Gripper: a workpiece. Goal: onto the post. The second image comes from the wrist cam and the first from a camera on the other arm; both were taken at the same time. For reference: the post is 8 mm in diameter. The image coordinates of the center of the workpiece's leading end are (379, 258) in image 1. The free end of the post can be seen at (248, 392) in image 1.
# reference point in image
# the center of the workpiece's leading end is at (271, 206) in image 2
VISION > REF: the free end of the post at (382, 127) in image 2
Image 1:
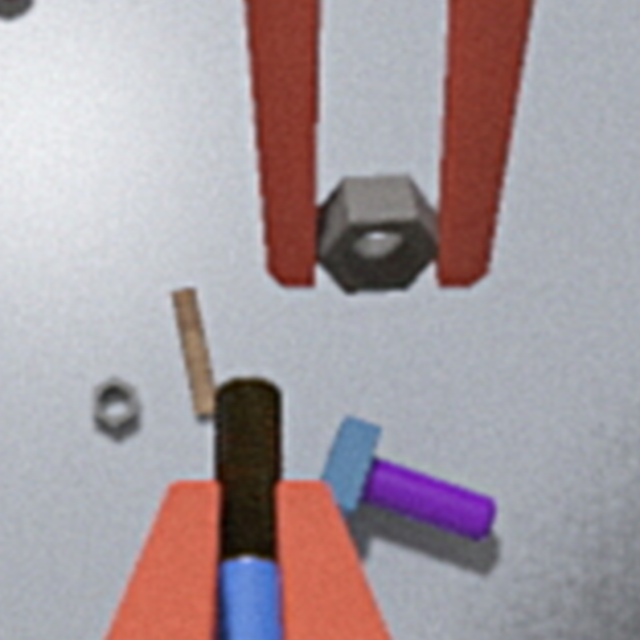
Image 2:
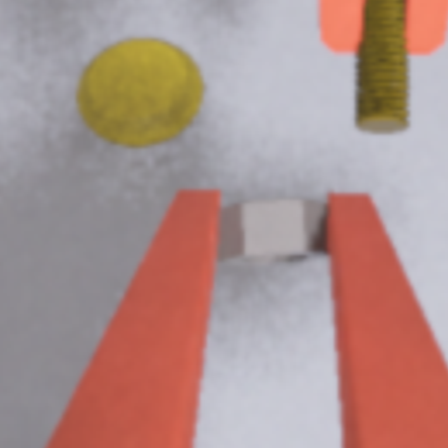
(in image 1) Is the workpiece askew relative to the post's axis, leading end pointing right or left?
Right

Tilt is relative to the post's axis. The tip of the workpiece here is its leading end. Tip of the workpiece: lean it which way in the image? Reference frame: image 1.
Left

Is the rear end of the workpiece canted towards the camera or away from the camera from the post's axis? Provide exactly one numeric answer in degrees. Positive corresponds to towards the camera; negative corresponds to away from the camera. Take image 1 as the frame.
-3

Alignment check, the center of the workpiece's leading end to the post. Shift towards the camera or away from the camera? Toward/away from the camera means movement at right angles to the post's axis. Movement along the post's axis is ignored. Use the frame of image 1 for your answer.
Away

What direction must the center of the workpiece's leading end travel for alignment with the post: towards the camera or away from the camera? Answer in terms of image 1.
Away
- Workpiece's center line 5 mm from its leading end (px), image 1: (374, 225)
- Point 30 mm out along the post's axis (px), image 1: (248, 186)
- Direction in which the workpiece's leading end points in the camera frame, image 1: [0.09, 0.82, -0.56]
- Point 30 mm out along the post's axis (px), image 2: (382, 348)
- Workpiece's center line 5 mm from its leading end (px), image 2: (274, 245)
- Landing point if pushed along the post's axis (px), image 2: (273, 109)
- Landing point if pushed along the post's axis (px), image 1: (385, 354)

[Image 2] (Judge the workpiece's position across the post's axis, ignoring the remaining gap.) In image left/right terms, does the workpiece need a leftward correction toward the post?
No

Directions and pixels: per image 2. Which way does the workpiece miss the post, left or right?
left
